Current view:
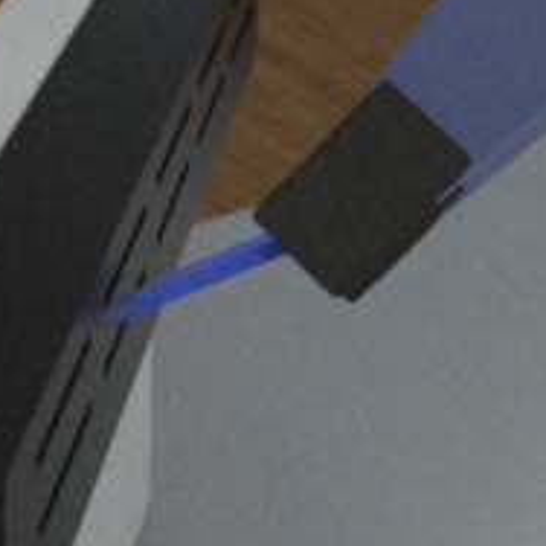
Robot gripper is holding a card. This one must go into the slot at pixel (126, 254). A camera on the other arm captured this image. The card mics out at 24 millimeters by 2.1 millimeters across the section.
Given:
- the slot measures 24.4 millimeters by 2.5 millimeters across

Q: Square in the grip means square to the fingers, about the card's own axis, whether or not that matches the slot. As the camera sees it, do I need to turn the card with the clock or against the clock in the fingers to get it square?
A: with
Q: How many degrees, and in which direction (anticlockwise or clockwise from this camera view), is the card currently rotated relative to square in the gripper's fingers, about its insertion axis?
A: 8°, anticlockwise
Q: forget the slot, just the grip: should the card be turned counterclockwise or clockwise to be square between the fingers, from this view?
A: clockwise
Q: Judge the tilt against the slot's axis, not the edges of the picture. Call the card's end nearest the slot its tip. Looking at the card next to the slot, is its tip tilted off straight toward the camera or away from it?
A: Its tip is tilted off away from the camera.
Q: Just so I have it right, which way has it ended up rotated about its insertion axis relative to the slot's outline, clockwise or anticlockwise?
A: Clockwise
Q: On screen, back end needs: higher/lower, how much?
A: Lower, 27°
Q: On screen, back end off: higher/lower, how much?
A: Higher, 27°
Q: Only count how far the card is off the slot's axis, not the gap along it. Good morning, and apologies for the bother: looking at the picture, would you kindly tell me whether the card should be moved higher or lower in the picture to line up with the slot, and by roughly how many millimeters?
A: Higher, by 5.3 mm
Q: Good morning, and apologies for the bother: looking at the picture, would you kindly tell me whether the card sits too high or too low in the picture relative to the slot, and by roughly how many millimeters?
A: Too low, by 5.3 mm
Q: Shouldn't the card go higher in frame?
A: Yes
